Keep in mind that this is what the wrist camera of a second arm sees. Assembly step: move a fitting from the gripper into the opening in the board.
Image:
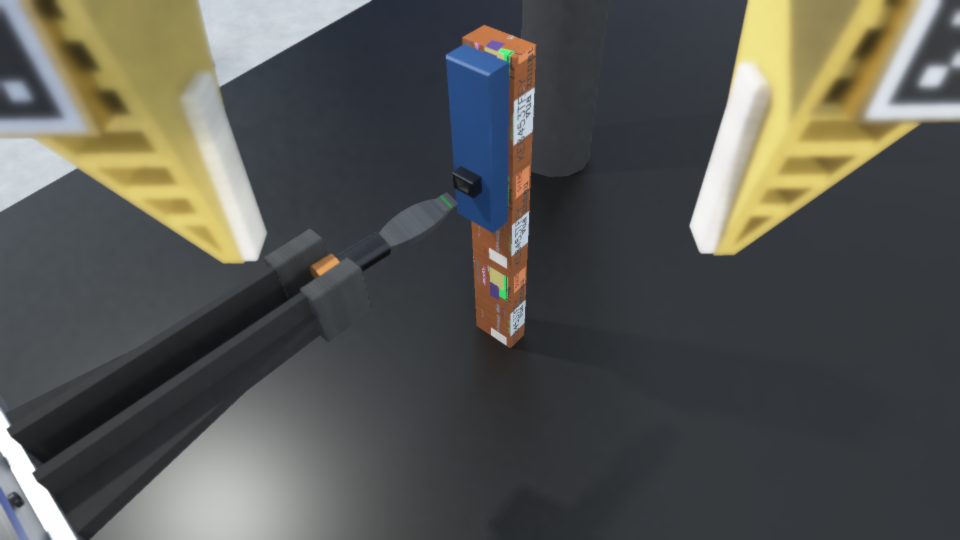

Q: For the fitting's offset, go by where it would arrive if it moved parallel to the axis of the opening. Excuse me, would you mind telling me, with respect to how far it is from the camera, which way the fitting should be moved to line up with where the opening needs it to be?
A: Farther from the camera
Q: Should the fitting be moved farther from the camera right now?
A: Yes
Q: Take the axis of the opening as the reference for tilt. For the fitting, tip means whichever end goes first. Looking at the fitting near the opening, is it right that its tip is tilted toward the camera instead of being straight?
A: Yes
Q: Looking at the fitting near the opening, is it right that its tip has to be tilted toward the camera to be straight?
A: No
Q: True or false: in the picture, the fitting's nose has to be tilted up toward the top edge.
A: True
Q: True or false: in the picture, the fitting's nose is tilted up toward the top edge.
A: False
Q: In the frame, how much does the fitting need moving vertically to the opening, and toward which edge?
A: 3 mm, toward the top edge
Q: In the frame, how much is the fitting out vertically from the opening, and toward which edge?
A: 3 mm, toward the bottom edge
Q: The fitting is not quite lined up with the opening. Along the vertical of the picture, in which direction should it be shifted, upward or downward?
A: Upward
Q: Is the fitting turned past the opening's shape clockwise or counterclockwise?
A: clockwise
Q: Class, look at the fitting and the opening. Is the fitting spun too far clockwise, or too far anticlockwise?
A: clockwise
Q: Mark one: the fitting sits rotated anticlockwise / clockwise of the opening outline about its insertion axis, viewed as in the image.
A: clockwise
